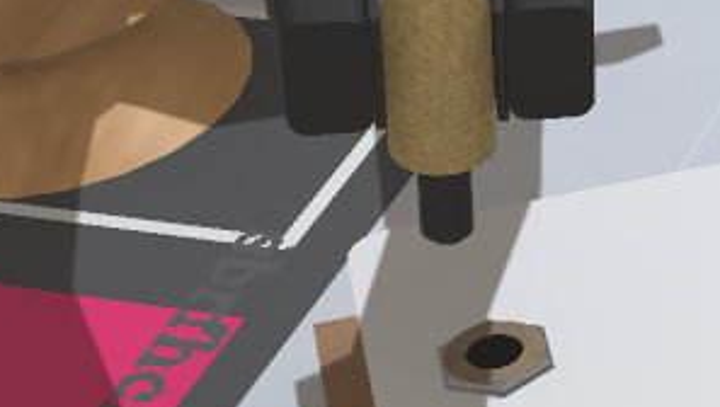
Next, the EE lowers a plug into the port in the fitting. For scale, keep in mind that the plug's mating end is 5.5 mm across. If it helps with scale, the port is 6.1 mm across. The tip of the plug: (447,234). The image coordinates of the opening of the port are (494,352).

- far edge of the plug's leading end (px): (445,223)
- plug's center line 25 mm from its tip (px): (436,26)
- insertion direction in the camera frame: [0.10, 0.86, 0.51]
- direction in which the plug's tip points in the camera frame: [0.00, 0.85, 0.53]
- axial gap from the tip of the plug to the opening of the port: 15 mm
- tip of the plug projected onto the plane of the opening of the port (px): (468,354)
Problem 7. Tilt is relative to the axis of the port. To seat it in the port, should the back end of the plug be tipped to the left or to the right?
left
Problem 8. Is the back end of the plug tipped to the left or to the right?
right
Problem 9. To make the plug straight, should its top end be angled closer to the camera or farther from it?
It should be angled farther from the camera.
